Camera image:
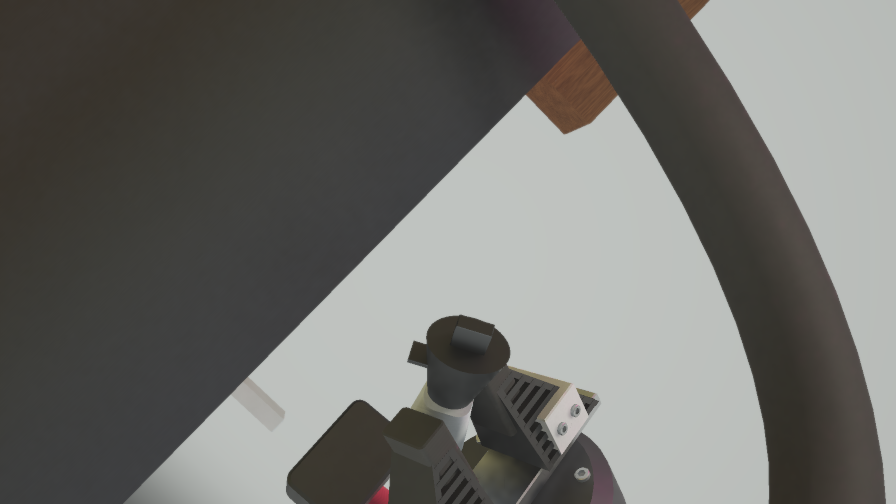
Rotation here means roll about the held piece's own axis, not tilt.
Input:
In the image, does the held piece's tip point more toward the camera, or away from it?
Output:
toward

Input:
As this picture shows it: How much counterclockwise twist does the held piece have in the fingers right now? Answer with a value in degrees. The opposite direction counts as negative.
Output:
23

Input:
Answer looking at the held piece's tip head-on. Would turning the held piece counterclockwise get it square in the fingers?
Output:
no
